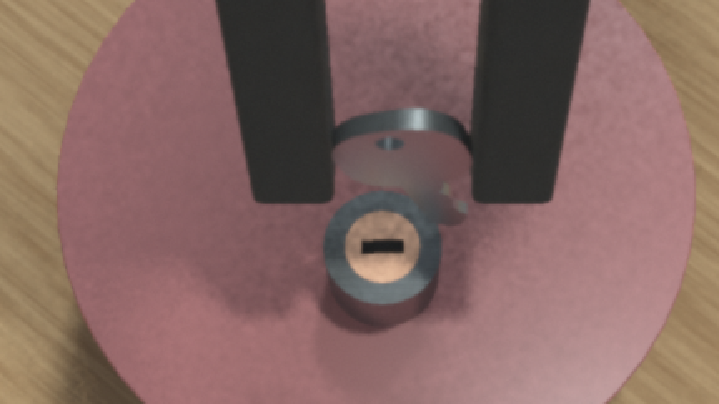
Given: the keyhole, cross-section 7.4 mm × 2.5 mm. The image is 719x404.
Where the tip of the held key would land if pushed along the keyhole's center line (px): (453, 225)
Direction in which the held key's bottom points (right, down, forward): [0.30, 0.14, 0.94]
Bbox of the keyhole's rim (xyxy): [360, 239, 404, 254]
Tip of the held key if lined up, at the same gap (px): (382, 242)
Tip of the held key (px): (454, 220)
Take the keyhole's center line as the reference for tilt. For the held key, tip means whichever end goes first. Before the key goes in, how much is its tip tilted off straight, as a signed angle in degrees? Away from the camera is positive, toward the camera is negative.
+2.9°
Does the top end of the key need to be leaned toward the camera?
No
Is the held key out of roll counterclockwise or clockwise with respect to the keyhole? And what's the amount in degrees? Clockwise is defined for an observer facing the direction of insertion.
Clockwise, 1.8°
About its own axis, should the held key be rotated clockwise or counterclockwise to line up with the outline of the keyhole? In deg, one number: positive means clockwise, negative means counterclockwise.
-1.8
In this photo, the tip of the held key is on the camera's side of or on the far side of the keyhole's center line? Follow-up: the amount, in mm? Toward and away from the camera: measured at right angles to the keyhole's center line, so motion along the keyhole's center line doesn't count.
Far side, 5 mm
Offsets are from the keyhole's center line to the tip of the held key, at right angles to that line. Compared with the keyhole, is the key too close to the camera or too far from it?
Too far
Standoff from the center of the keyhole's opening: 2 mm
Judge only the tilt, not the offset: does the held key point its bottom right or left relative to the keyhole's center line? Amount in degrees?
Right, 17.5°
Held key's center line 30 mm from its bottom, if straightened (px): (466, 138)
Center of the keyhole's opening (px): (382, 246)
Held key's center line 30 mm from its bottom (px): (401, 148)
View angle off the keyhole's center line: 20.6°
